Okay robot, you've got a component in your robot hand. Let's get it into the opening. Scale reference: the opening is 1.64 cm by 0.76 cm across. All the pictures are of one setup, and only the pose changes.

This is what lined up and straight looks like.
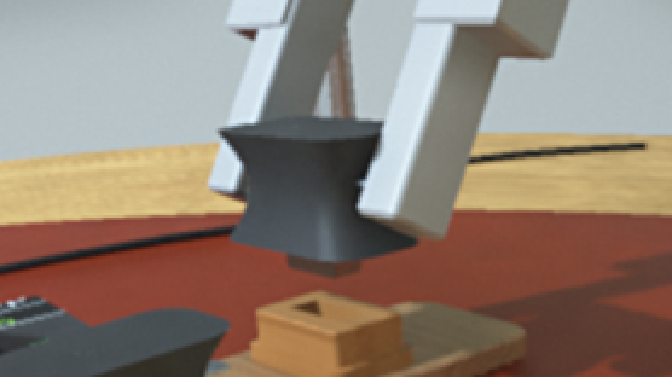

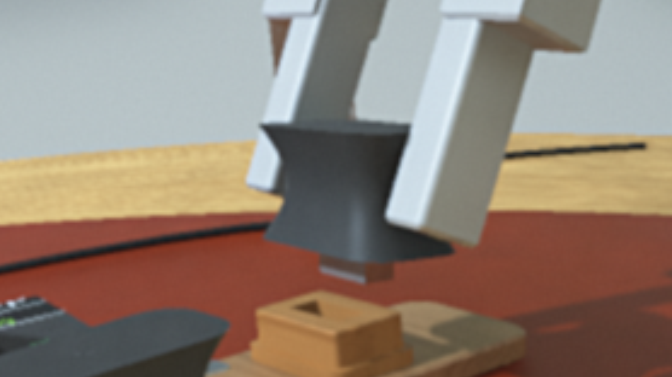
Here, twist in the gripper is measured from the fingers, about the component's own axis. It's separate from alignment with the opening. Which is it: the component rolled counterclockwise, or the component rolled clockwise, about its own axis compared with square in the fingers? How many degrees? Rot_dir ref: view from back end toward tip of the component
1 degree counterclockwise
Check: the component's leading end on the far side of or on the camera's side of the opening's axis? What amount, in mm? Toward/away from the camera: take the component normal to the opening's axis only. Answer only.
10 mm to the camera's side
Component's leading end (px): (356, 275)
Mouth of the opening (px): (327, 310)
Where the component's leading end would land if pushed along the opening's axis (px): (359, 321)

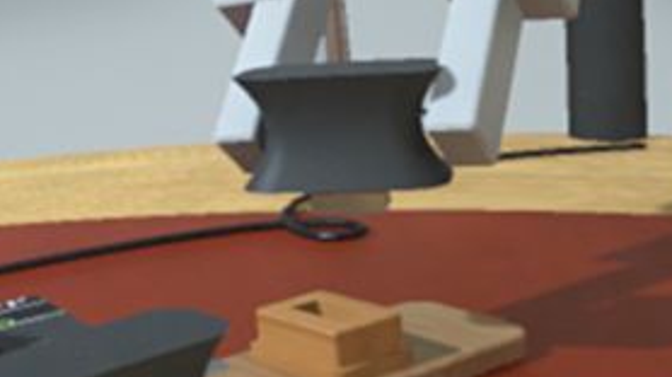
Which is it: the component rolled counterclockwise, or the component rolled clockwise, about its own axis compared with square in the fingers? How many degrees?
17 degrees counterclockwise
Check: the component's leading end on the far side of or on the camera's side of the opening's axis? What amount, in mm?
5 mm to the far side
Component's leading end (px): (351, 209)
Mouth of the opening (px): (327, 310)
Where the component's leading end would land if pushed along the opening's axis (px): (359, 301)

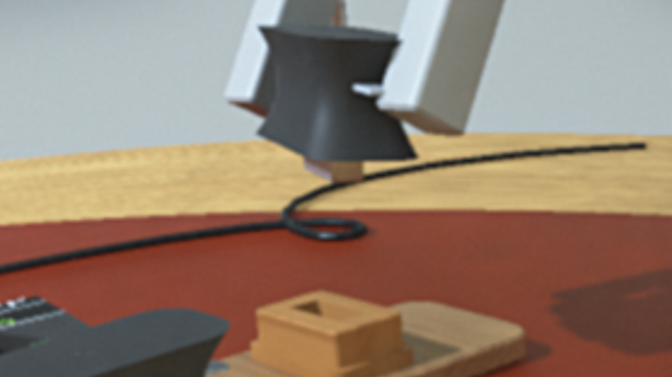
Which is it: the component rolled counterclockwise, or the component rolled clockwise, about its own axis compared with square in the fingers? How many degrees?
18 degrees clockwise
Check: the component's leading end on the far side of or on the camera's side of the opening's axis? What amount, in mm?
5 mm to the far side
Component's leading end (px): (332, 175)
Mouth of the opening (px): (327, 310)
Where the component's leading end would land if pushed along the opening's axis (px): (343, 302)

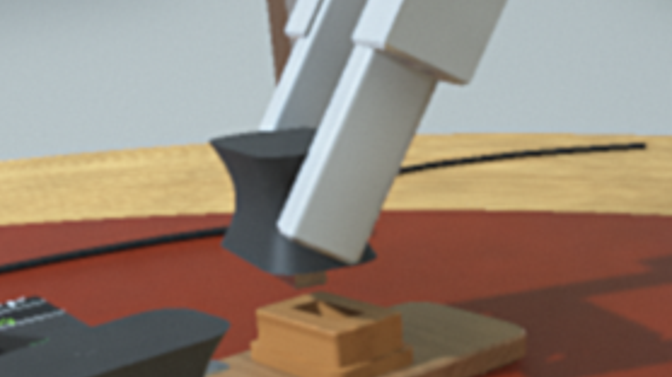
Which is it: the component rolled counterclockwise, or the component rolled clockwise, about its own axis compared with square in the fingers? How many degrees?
9 degrees counterclockwise
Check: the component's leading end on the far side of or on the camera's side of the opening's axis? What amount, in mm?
6 mm to the far side
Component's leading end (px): (298, 279)
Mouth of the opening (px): (327, 310)
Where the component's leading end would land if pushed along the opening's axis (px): (300, 304)

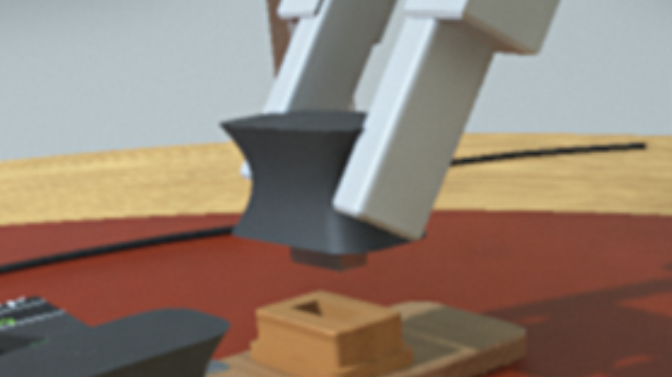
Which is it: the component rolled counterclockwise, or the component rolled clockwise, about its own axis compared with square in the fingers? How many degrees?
18 degrees counterclockwise
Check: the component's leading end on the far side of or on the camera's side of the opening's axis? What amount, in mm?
2 mm to the camera's side
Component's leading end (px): (328, 263)
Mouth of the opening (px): (327, 310)
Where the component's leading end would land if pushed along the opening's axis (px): (332, 311)

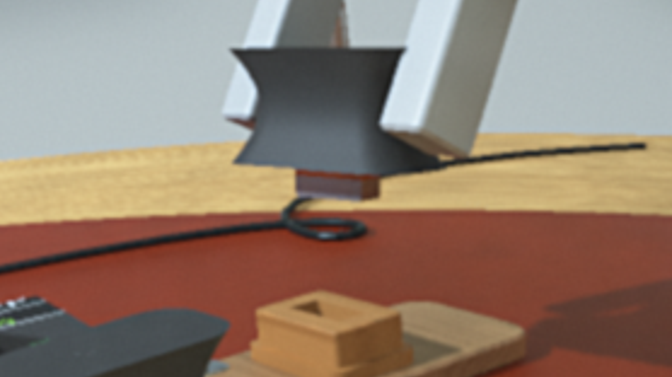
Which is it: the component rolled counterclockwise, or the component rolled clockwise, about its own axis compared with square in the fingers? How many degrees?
15 degrees counterclockwise
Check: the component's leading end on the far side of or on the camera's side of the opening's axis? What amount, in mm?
6 mm to the camera's side
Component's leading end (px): (337, 197)
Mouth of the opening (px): (327, 310)
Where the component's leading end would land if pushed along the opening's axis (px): (347, 316)
